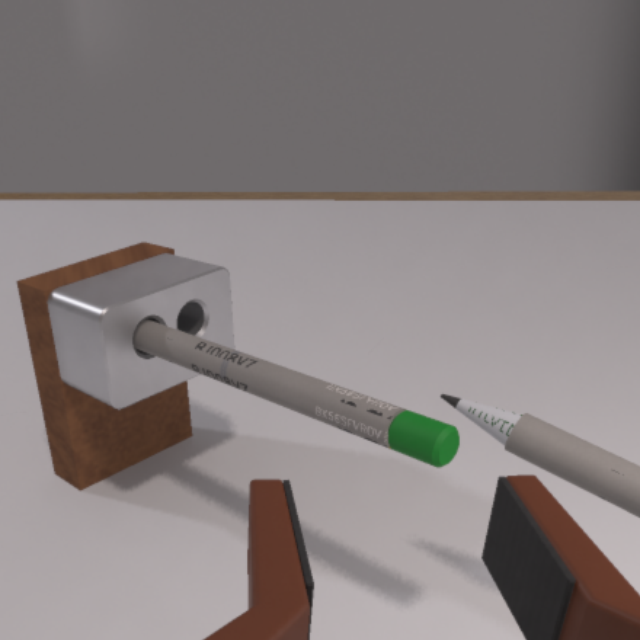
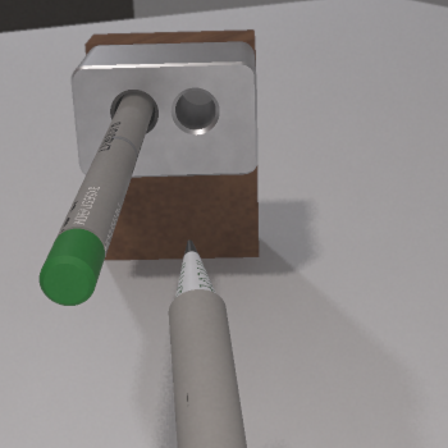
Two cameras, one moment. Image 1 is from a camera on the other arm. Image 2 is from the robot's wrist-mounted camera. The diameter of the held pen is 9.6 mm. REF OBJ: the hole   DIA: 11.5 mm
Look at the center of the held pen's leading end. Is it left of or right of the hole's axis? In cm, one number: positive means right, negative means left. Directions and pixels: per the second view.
0.3
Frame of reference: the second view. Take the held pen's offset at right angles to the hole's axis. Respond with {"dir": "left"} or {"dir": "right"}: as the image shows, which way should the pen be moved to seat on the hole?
{"dir": "left"}
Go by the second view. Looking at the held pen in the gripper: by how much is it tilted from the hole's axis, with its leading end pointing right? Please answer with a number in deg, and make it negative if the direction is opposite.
-8
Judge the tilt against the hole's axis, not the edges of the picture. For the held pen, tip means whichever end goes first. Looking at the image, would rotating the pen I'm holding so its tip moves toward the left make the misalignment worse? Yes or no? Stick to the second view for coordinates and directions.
Yes
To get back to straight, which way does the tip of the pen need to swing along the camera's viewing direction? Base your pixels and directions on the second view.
Away from the camera
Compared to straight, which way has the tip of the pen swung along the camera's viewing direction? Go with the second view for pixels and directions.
Toward the camera
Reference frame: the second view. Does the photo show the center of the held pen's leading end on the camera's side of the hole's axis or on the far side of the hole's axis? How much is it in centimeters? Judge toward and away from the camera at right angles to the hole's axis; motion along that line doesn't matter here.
Camera's side, 0.1 cm
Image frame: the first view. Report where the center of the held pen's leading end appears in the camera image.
[441, 395]
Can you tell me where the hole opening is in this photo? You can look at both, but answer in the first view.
[193, 320]
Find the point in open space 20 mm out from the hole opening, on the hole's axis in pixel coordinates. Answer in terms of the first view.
[236, 334]
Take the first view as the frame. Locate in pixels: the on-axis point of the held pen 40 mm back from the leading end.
[607, 476]
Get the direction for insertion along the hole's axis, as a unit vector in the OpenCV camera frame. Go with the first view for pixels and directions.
[-0.63, -0.32, 0.71]
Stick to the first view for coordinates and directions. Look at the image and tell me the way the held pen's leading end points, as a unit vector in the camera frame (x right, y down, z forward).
[-0.72, -0.46, 0.53]
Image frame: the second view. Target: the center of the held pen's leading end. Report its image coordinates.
[189, 242]
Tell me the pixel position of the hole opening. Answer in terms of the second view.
[195, 111]
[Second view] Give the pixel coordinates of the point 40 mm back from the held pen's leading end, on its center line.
[207, 407]
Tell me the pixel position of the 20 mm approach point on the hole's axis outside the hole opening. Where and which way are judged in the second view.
[192, 132]
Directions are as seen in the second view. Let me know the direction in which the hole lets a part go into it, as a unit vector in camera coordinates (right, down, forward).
[0.01, -0.36, 0.93]
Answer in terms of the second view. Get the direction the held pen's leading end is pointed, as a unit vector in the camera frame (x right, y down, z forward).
[-0.10, -0.56, 0.82]
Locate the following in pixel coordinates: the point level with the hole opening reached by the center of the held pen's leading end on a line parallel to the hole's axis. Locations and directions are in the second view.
[205, 111]
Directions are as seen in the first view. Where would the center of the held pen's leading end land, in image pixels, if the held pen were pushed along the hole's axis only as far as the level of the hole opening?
[199, 317]
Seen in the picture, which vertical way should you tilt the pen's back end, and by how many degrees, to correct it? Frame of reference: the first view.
Up, 8°
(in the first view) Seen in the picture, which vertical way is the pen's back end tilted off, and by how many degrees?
Down, 8°
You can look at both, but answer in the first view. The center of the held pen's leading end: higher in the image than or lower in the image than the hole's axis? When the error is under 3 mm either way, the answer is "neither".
neither
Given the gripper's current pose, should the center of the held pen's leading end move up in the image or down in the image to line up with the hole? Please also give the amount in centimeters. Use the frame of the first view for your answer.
Down, 0.1 cm
